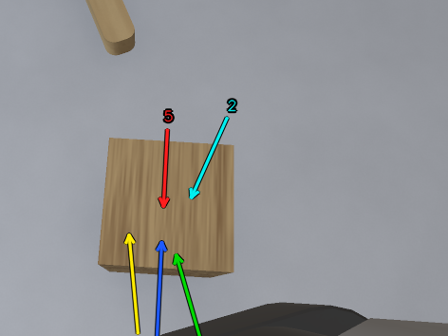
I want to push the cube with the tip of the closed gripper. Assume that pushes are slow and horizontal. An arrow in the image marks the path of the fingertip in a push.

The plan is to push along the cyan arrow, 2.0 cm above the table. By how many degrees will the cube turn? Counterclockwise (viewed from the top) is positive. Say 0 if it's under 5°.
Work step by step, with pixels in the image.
The push goes from [226, 118] to [191, 197].
In the image, it goes mostly down.
The center of mass is at [165, 215].
The push's line passes right of the center of mass.
Pushing down, right of the center of mass, turns it clockwise.
Answer: -11
